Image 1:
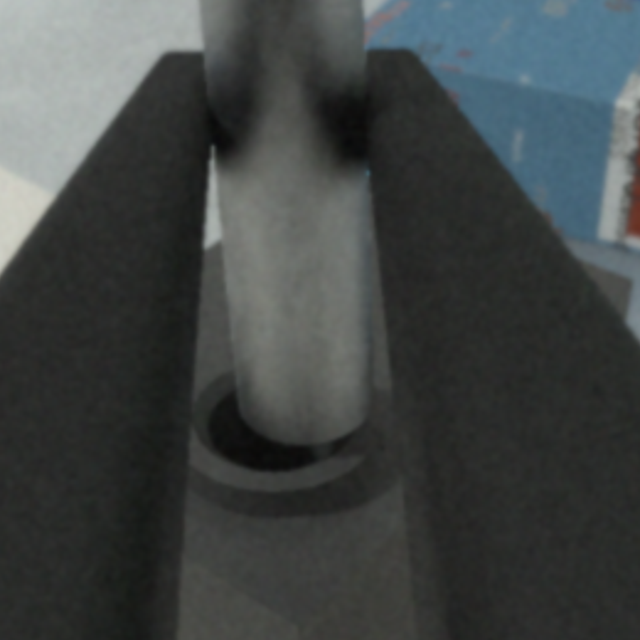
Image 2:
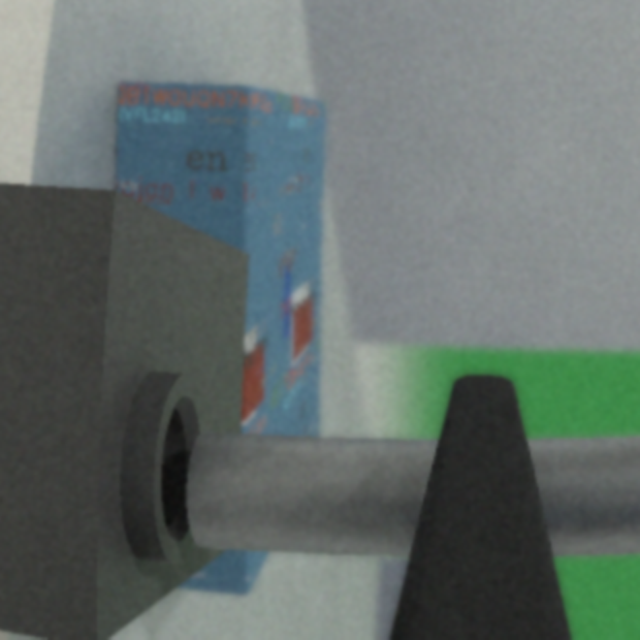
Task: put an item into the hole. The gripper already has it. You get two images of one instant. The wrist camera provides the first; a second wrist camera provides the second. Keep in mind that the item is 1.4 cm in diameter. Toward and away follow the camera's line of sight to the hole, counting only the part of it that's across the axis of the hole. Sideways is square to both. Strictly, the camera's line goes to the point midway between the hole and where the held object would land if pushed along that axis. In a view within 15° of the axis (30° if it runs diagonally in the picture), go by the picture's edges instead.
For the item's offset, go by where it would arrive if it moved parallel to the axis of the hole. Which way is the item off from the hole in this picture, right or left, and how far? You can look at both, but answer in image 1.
Right, 3.2 mm

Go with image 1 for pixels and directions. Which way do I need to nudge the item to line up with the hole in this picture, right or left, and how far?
Left, 3.2 mm

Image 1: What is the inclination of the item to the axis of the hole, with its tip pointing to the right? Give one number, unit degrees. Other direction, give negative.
2.4

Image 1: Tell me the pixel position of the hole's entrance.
[275, 414]

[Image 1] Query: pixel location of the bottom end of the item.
[305, 398]

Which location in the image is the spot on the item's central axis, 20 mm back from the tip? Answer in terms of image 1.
[295, 238]

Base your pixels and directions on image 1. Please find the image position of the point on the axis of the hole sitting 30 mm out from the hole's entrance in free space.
[268, 167]

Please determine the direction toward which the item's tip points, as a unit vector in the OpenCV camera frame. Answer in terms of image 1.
[0.05, 0.88, 0.48]

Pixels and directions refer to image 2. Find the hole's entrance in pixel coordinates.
[182, 469]

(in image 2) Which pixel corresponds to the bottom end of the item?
[203, 489]

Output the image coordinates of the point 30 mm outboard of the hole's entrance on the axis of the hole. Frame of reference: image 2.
[440, 486]

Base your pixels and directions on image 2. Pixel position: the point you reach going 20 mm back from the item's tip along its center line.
[372, 496]

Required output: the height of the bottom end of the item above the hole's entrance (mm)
2.2

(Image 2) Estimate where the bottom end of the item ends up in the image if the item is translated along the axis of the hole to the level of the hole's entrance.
[186, 487]

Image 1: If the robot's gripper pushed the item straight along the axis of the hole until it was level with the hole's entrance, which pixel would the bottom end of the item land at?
[306, 413]

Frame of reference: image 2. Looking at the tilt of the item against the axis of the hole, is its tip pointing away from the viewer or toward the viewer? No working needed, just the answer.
Away

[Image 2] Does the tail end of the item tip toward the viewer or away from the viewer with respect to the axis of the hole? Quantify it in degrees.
1.7 deg toward
